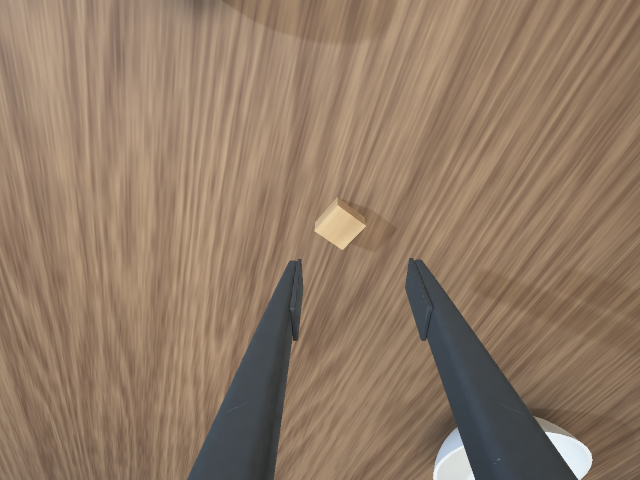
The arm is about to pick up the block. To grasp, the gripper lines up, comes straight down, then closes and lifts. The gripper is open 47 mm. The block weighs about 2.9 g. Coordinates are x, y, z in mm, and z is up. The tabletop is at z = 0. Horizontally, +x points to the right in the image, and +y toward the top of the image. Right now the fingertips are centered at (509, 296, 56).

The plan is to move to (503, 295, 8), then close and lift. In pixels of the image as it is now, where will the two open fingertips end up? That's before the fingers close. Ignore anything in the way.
(299, 225) and (380, 224)

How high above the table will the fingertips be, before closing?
8 mm

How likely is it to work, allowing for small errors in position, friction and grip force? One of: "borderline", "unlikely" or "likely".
likely

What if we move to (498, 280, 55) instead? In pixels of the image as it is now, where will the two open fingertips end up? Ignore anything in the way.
(281, 299) and (378, 299)

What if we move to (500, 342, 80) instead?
(265, 204) and (414, 202)

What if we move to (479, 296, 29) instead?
(250, 242) and (339, 241)

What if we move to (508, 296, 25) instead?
(306, 239) and (394, 238)
